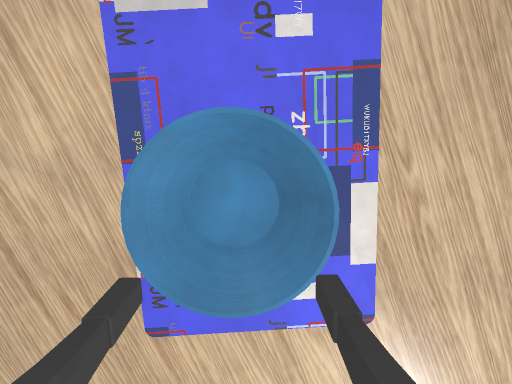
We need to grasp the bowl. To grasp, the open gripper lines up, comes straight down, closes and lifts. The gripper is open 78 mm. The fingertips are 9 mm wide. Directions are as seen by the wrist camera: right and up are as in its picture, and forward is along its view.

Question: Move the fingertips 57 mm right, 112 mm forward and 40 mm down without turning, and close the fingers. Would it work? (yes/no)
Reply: no

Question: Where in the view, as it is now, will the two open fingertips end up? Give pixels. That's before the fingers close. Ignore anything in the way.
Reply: [263, 293] and [357, 291]

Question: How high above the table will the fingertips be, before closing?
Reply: 32 mm

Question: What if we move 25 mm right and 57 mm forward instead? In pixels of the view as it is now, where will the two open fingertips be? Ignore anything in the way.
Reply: [215, 260] and [335, 258]

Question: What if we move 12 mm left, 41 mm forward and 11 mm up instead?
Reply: [148, 247] and [281, 245]

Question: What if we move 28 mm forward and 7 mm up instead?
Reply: [162, 259] and [305, 257]

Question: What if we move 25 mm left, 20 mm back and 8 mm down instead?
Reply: [56, 328] and [260, 324]
